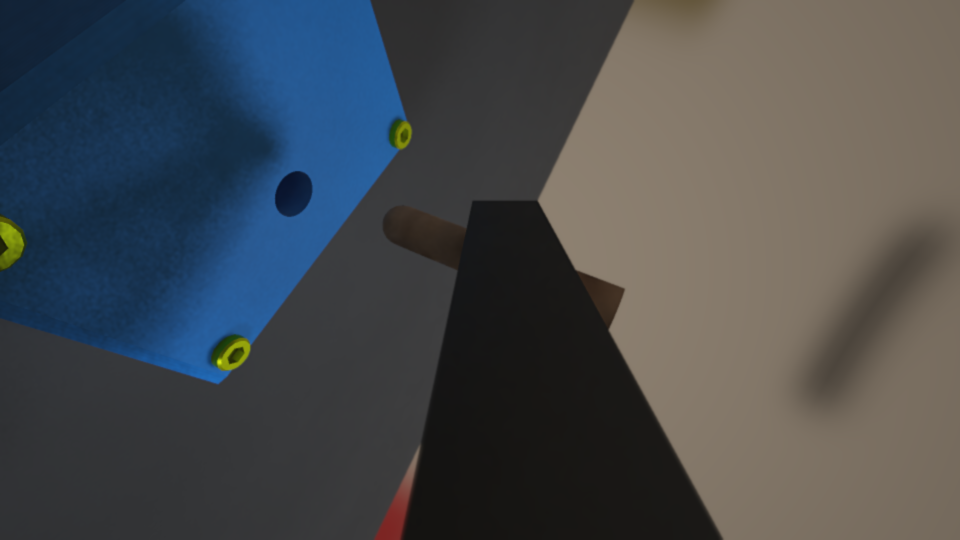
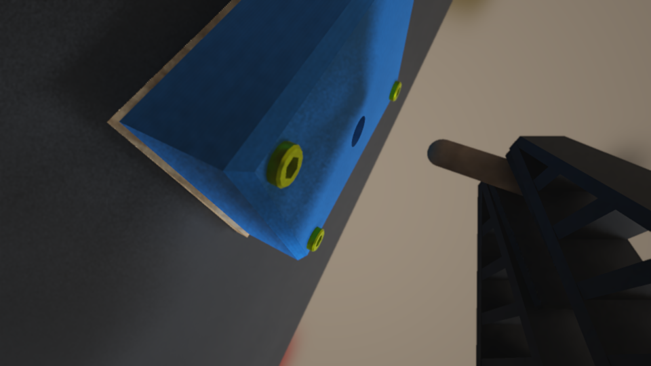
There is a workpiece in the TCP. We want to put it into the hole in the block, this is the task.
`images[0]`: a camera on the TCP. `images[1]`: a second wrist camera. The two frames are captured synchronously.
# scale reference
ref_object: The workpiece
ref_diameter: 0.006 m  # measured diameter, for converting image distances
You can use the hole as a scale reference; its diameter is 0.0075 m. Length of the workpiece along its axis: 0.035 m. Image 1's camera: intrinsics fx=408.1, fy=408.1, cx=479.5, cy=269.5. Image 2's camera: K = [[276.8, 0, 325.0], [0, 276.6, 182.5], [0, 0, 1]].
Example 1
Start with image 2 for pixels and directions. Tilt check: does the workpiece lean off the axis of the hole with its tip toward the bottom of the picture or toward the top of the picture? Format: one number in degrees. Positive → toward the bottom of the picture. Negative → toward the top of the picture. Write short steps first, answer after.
Tip at [428, 148]
10 mm back along its center line: [475, 164]
If it were straight, that would be at [474, 165]
The difference has a component of 1.2 px toward the top of the picture
At about 4.92 px/mm, that's 1.2 / 4.92 = 0.2 mm
Its rear end leans asin(0.2 / 10) = 1° that way, so its tip points toward the bottom of the picture
Final answer: +1
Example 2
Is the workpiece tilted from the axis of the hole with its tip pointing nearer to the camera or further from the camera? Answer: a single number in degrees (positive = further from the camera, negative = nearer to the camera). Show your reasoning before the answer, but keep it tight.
Tip at [428, 148]
10 mm back along its center line: [475, 164]
If it were straight, that would be at [474, 165]
The difference has a component of 0.1 px nearer to the camera
At about 0.88 px/mm, that's 0.1 / 0.88 = 0.1 mm
Its rear end leans asin(0.1 / 10) = 1° that way, so its tip points further from the camera
Final answer: +1
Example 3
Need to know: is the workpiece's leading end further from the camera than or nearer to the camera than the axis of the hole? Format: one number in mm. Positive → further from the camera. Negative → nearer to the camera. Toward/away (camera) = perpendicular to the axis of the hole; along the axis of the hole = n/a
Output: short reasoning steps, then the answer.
Image 2: tip at [428, 148], hole at [358, 131]
Image 1: tip at [386, 219], hole at [294, 194]
Let g be the gap along the axis, d the offset away from image 2's camera, and s the offset downward in image 2
s ≈ -1.7 mm
In image 2 it looks 15.7 mm out along the axis: 0.97 g + 0.23 d = 15.7
In image 1 it looks 12.6 mm out along the axis: 0.75 g + 0.64 d + 0.16 s = 12.6
Solving: g = 15.8 mm, d = 1.6 mm
Final answer: +1.6
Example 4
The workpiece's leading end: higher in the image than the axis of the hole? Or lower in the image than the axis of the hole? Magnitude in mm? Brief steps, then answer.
Tip at [428, 148], hole at [358, 131]
Gap along the axis ≈ 15.7 mm
Pushed straight in, it lands at [362, 125]
Its miss has a component of 7.7 px toward the top of the picture
Scale that way ≈ 4.4 px/mm
Offset = 7.7 / 4.4 = 1.8 mm
Final answer: 1.8 mm higher
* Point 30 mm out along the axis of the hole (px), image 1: [461, 267]
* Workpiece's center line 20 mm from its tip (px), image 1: [507, 267]
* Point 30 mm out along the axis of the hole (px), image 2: [494, 181]
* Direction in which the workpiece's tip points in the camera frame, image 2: [-0.89, -0.36, 0.28]
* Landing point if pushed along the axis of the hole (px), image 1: [305, 184]
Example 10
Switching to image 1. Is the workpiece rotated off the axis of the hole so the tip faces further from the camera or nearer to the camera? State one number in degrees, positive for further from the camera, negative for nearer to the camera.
+1
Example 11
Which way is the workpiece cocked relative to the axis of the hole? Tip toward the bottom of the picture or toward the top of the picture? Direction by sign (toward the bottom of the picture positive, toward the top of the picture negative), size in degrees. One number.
+1
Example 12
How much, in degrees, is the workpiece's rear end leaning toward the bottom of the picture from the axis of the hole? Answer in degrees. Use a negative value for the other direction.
-1
